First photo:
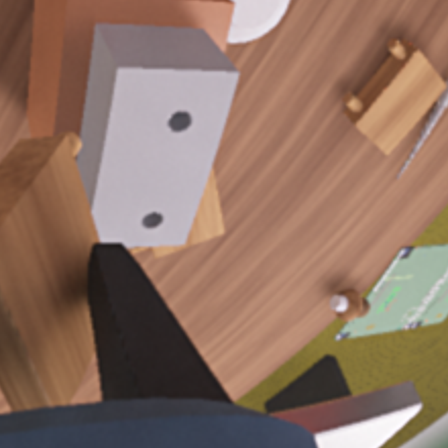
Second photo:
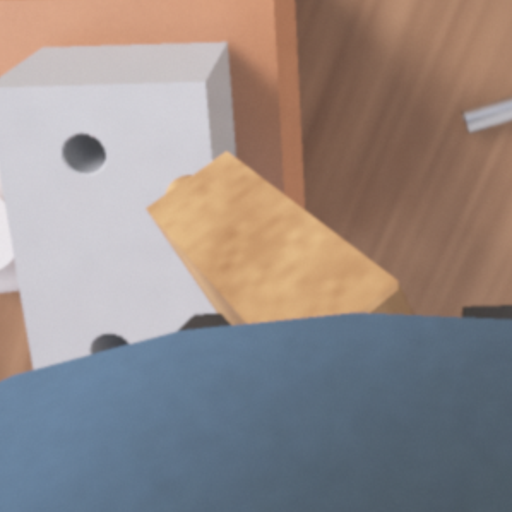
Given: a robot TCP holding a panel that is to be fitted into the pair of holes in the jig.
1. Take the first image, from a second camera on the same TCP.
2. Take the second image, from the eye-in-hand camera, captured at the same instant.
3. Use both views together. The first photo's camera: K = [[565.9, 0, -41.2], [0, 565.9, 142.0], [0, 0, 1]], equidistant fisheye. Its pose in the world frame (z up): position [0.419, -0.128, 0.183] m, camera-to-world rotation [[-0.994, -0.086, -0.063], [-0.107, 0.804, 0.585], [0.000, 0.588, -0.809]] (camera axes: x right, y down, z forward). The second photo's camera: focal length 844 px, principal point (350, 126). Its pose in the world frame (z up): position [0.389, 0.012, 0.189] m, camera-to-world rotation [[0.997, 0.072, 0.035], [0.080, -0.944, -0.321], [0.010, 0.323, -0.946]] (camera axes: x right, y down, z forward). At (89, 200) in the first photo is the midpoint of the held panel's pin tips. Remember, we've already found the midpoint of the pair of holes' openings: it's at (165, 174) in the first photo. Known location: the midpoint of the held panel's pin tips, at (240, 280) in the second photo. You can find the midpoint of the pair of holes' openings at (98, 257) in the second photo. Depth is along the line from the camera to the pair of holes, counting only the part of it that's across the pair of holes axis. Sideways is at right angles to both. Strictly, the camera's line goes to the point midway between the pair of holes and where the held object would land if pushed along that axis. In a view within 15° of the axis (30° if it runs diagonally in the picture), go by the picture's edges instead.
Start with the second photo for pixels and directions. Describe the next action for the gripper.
Tilt the panel's rear end 27° to the left and 13° away from the viewer, pivoting on its leading end. Turn it 25° clockwise, as seen from its rear end. Move the panel 19 mm to the left and 9 mm away from the viewer. Then push it straight in.

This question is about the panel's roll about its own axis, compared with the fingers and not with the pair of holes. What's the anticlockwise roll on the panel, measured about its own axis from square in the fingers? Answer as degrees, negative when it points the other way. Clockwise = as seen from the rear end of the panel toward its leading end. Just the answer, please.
24
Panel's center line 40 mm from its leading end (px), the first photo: (13, 324)
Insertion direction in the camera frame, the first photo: [0.00, -0.59, 0.81]
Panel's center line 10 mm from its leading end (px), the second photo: (272, 314)
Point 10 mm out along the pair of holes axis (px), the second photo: (78, 292)
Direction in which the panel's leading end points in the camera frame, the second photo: [-0.51, -0.27, 0.82]
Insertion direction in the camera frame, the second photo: [-0.01, -0.32, 0.95]
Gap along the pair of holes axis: 9 mm
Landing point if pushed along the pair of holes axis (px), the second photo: (247, 251)
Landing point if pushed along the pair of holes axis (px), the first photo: (82, 176)
